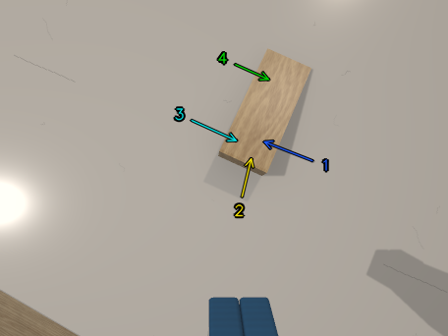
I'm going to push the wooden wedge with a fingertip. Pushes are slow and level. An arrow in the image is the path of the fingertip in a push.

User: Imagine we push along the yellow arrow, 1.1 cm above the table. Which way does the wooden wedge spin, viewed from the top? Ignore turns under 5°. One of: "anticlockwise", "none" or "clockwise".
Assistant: none
